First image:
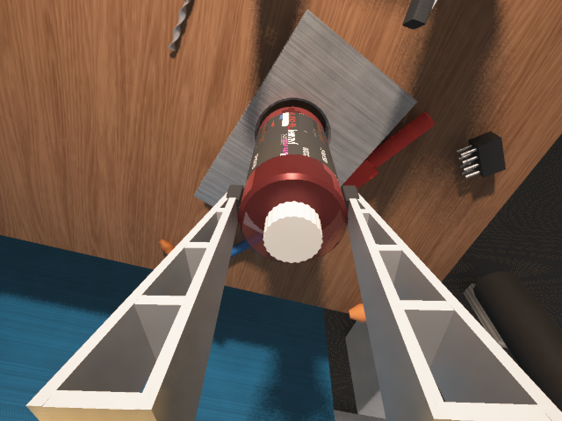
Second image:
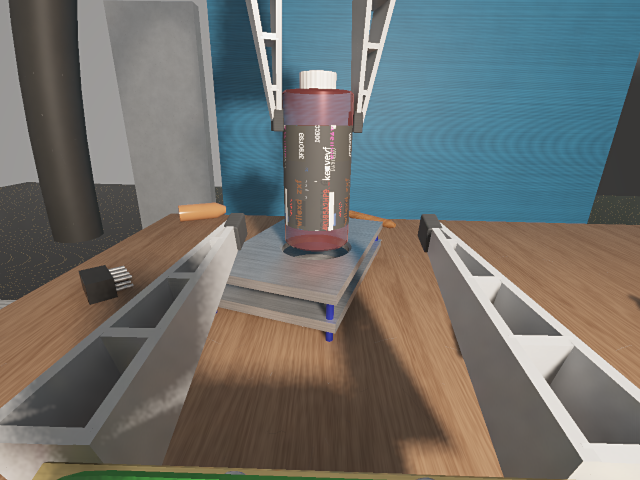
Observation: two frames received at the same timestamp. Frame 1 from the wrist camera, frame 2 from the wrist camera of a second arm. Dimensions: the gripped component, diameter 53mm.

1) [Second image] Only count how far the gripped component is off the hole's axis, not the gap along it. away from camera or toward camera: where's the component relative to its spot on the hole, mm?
away from camera, 1.3 mm
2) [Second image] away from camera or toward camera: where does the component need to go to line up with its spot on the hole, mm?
toward camera, 1.3 mm
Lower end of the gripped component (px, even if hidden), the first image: [291, 140]
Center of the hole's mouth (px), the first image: [292, 137]
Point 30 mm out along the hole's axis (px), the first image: [292, 151]
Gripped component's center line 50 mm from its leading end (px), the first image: [291, 167]
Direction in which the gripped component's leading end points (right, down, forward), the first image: [0.02, -0.54, 0.84]
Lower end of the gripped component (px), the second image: [316, 240]
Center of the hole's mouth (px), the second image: [315, 245]
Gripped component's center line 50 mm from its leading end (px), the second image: [317, 181]
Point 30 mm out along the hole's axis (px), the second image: [316, 211]
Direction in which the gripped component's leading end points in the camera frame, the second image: [-0.01, 0.94, 0.34]
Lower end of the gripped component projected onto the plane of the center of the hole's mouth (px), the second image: [316, 245]
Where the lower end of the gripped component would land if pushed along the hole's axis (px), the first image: [291, 138]
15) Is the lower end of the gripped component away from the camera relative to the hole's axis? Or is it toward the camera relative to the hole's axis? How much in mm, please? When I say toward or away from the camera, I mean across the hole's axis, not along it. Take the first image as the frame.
Away, 1.0 mm
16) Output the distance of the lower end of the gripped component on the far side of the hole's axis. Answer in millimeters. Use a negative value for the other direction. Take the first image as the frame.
1.0
